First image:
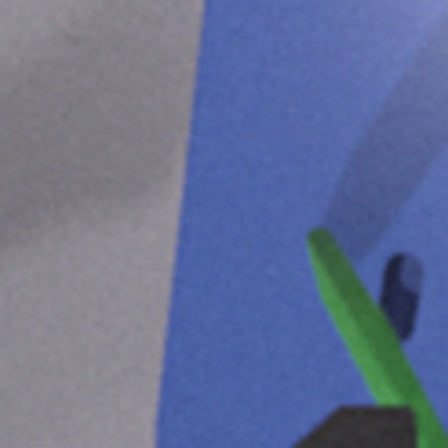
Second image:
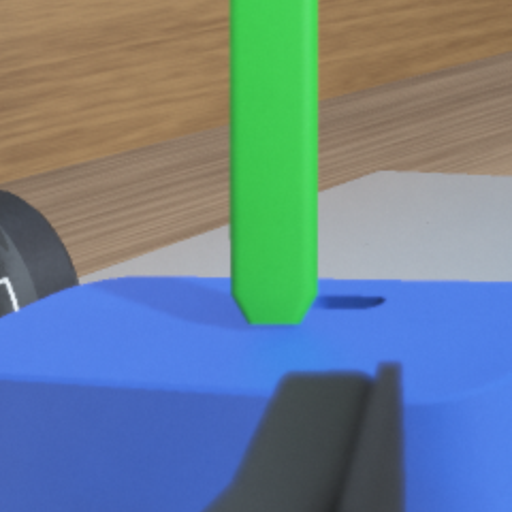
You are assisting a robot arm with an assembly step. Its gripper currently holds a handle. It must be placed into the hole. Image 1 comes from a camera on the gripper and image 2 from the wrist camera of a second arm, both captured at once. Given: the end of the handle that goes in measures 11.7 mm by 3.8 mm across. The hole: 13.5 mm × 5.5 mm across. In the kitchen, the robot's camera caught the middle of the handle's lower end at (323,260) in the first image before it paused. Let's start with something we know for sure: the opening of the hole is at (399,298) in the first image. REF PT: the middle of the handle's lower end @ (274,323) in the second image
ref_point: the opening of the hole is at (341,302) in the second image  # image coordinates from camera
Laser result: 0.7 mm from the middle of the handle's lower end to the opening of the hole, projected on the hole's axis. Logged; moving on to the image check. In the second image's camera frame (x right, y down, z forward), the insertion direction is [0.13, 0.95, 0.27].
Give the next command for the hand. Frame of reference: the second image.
Swing the handle's back end 10° left and 13° toward the camera, pivoting on its leading end. Roll it 22° clockwise, as seen from its back end. Shift the handle 9.3 mm right and 6.7 mm away from the camera. Then slide it straight in.

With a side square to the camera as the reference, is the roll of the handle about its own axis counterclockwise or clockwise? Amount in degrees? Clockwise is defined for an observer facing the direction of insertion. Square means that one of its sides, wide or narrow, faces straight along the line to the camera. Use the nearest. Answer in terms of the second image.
clockwise, 15°
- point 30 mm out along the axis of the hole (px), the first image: (373,349)
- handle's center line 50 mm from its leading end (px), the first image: (385,368)
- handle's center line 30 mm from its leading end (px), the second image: (273,96)
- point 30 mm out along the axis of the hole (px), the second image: (304,87)
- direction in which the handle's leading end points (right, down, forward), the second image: [0.00, 1.00, 0.02]
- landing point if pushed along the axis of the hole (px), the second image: (275,329)
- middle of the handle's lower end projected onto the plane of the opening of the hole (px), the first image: (323,259)

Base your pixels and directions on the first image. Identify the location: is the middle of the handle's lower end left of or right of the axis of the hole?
left

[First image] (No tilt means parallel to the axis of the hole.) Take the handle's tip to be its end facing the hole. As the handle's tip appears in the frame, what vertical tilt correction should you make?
Tip tilted down
